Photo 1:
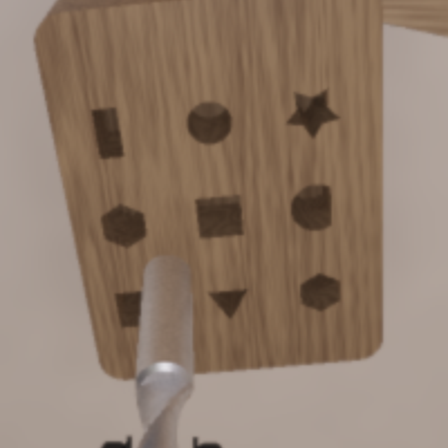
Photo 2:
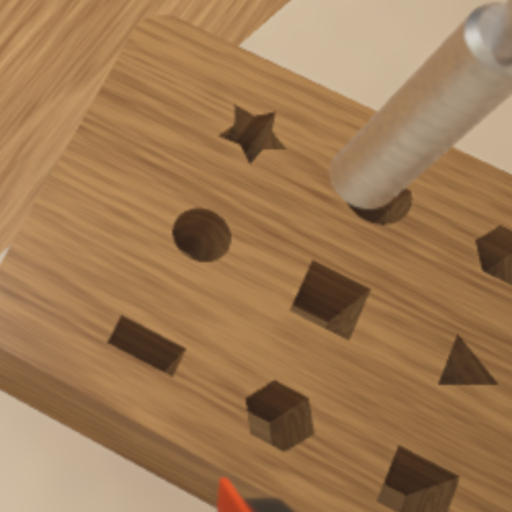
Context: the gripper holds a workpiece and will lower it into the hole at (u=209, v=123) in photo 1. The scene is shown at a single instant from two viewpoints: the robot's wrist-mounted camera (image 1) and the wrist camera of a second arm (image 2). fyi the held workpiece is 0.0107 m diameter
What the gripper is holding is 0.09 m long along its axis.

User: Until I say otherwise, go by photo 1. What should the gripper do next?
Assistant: Move the workpiece 9.4 mm to the right and 13.8 mm toward the viewer. Then push it straight in.
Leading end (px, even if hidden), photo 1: [167, 273]
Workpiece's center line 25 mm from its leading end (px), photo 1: [165, 339]
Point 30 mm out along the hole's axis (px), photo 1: [210, 165]
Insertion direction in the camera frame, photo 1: [0.00, -0.48, 0.88]
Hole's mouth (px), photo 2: [201, 234]
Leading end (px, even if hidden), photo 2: [359, 180]
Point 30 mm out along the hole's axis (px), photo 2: [250, 172]
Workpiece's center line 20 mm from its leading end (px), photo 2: [425, 117]
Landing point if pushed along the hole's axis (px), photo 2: [235, 305]
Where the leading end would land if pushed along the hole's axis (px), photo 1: [175, 168]
